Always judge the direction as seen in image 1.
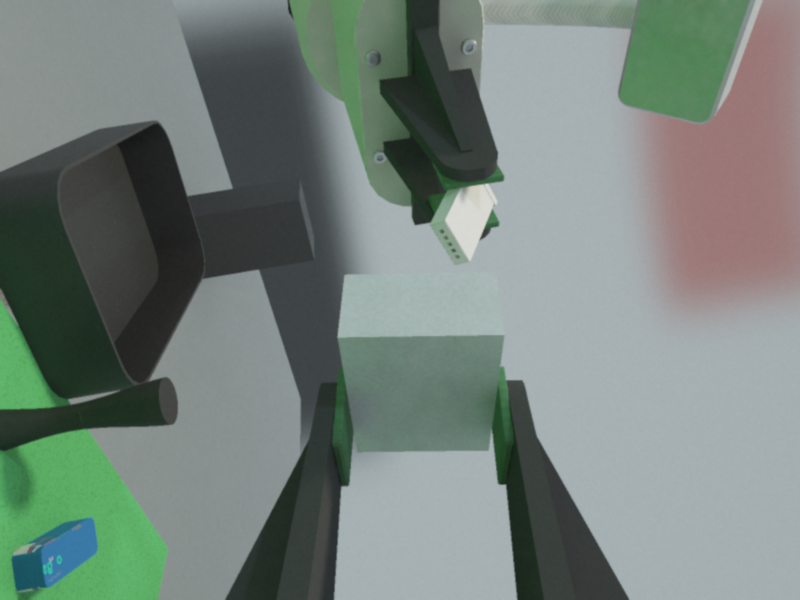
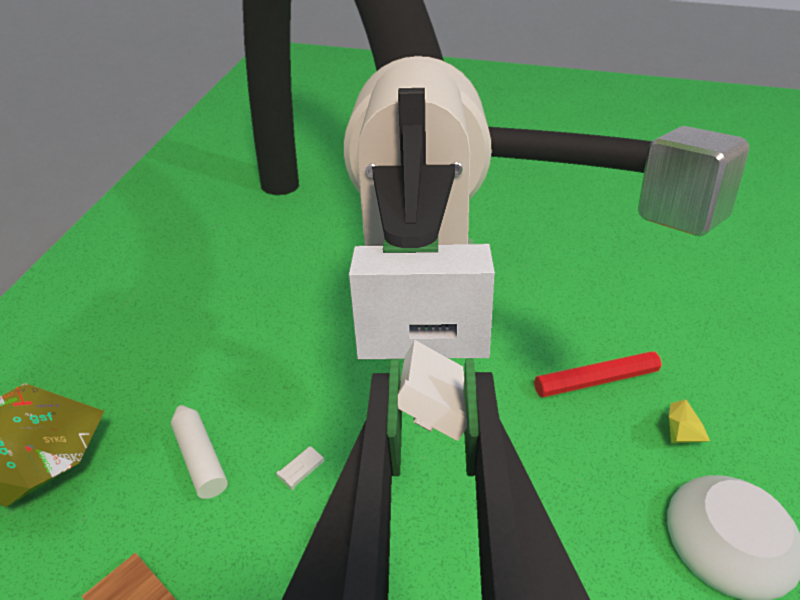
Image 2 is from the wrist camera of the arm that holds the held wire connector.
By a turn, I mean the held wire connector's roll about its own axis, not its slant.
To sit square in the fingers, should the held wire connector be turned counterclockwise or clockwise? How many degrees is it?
clockwise, 31.0 degrees
